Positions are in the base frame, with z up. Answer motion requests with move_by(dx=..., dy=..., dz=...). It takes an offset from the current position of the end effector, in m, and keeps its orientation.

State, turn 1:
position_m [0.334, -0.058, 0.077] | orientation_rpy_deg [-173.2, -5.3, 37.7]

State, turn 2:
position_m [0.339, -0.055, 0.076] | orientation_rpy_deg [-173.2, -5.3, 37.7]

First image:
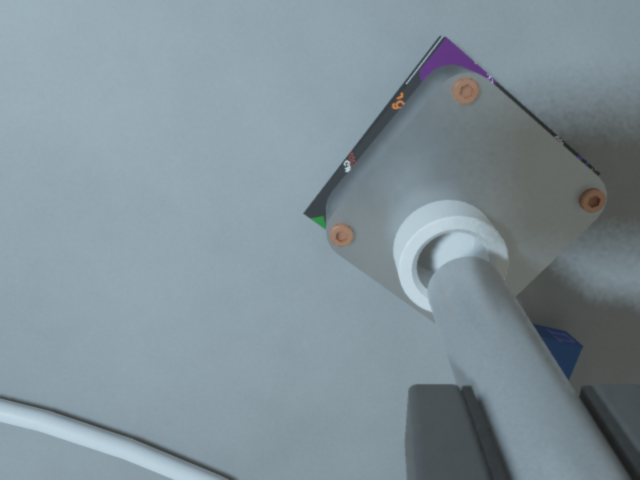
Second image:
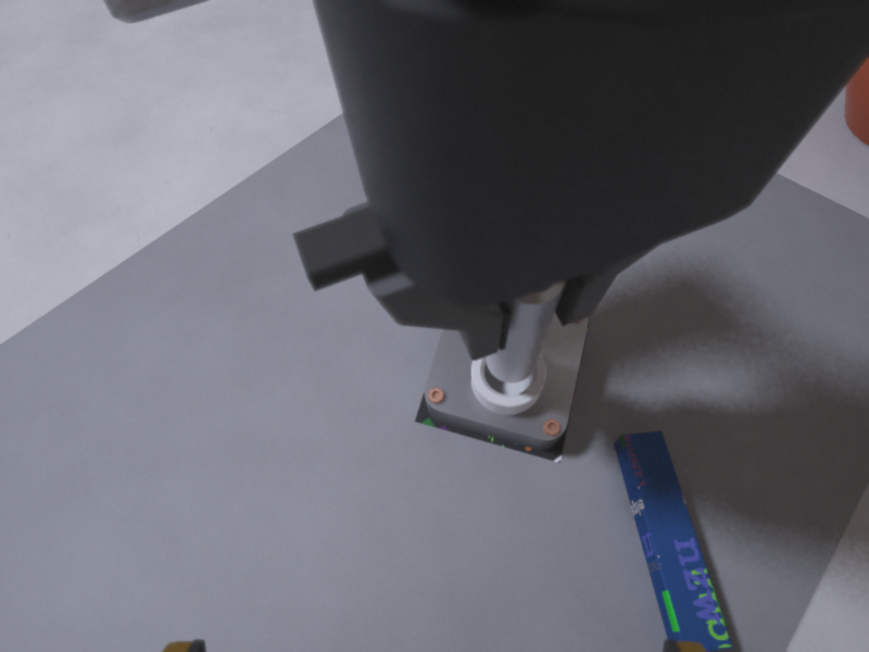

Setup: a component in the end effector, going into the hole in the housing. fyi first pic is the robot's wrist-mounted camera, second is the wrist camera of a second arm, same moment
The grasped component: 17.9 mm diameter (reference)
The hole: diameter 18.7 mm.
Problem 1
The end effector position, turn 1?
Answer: [0.334, -0.058, 0.077]

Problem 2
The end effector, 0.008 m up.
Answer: move_by(dx=0.000, dy=0.000, dz=0.008)
